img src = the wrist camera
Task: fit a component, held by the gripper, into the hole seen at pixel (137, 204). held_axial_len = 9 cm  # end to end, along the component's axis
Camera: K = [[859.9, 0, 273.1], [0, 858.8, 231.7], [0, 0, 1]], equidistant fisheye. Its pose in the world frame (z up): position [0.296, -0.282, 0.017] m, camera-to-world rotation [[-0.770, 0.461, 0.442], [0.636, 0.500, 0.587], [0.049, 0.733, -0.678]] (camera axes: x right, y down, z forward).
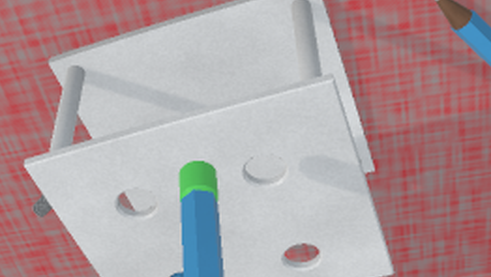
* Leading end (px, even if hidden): (197, 171)
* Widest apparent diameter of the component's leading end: 28 px
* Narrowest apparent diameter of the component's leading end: 20 px
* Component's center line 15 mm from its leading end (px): (200, 224)
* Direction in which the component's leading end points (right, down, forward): [-0.10, -0.74, 0.66]
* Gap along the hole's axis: 12 mm
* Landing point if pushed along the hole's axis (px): (198, 131)
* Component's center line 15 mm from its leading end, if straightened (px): (196, 224)

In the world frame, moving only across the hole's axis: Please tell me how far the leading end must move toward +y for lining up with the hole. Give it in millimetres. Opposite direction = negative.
7

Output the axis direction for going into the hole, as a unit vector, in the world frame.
[0.00, 0.00, -1.00]

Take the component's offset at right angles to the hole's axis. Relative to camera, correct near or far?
Far

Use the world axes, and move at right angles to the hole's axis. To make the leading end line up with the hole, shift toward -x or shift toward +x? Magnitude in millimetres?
26 mm +x

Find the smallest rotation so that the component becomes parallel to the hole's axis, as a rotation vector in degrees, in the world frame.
[3, 2, 0]

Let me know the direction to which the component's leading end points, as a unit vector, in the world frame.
[0.03, -0.05, -1.00]
